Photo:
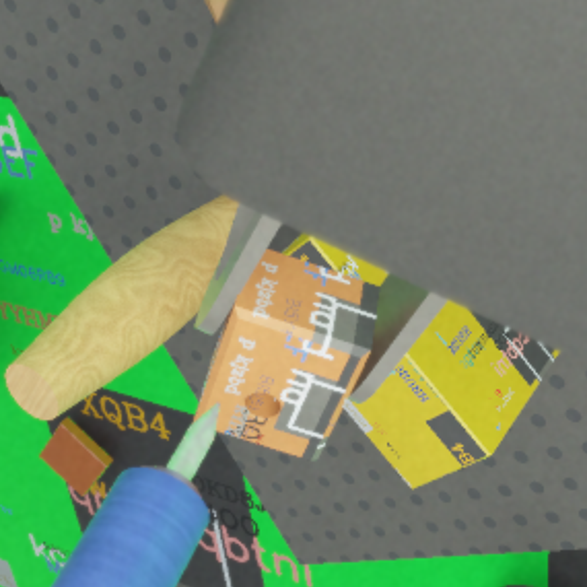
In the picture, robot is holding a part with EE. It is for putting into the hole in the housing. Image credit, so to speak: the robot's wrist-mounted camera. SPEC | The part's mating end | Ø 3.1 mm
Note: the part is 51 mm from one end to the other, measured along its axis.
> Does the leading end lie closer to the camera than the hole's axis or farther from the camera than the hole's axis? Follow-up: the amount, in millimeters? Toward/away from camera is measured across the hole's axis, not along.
29.4 mm closer
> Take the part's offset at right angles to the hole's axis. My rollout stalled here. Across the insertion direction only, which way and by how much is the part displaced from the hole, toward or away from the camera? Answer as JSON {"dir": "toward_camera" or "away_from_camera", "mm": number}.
{"dir": "toward_camera", "mm": 29.4}
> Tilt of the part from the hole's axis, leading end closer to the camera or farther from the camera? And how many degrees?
6.0 deg closer
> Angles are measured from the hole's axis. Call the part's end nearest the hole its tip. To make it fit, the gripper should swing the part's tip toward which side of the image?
Left
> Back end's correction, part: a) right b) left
a
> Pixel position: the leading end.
(218, 404)
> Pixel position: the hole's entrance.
(262, 406)
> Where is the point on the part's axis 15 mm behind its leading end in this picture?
(163, 500)
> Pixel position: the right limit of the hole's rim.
(279, 410)
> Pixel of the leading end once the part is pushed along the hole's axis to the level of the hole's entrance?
(259, 254)
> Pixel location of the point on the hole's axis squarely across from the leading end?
(226, 557)
